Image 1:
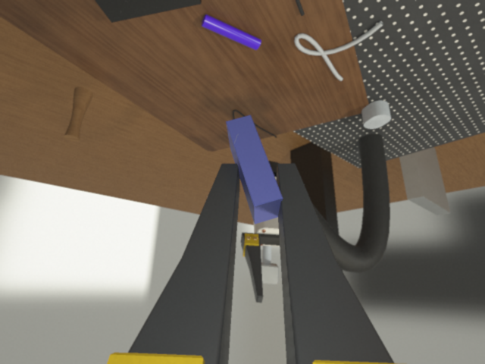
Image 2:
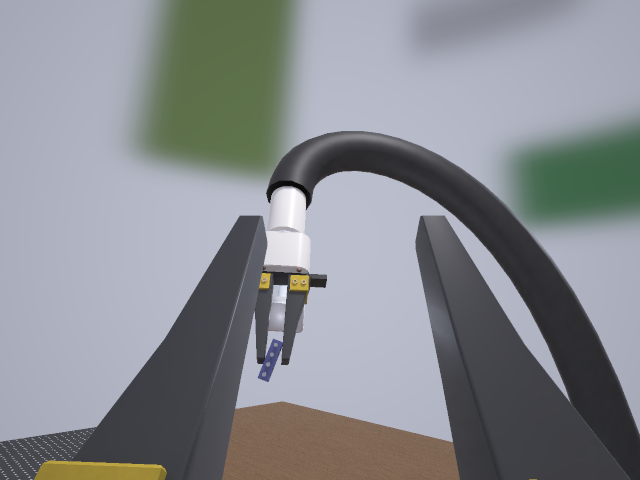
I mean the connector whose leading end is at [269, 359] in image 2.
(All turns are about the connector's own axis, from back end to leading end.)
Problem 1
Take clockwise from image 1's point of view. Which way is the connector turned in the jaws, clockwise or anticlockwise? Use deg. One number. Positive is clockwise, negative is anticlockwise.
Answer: -18

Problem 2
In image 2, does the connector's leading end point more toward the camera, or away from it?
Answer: Toward

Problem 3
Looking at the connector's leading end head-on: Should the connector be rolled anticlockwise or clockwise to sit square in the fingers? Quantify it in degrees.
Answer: Anticlockwise, 18°

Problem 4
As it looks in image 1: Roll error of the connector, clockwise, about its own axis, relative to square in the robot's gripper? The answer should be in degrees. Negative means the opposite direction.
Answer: -18
